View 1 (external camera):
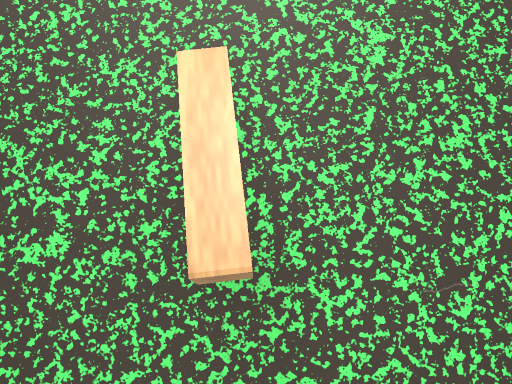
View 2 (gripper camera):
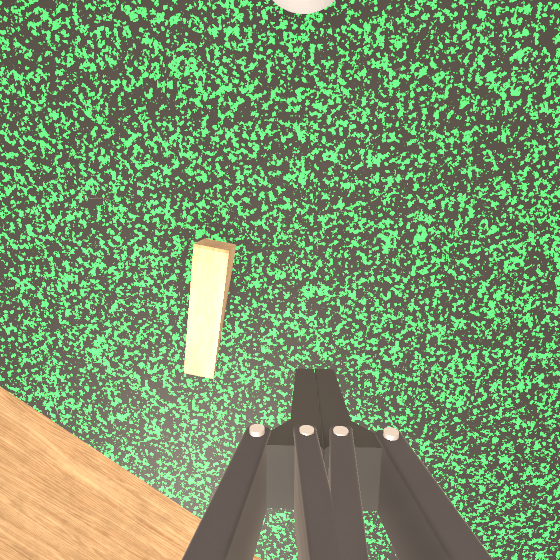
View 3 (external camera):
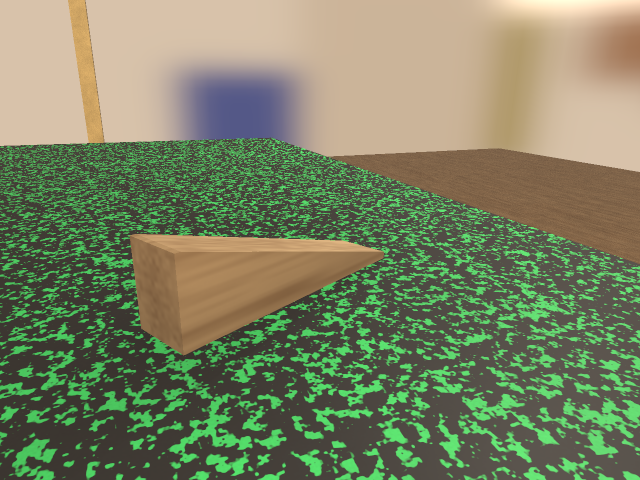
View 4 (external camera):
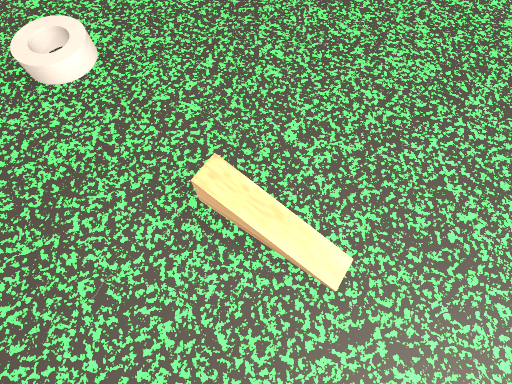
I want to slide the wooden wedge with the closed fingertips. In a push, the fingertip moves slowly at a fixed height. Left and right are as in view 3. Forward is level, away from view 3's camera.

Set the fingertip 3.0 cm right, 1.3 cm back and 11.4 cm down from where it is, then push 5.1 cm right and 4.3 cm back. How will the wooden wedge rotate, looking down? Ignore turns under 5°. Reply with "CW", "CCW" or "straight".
CW
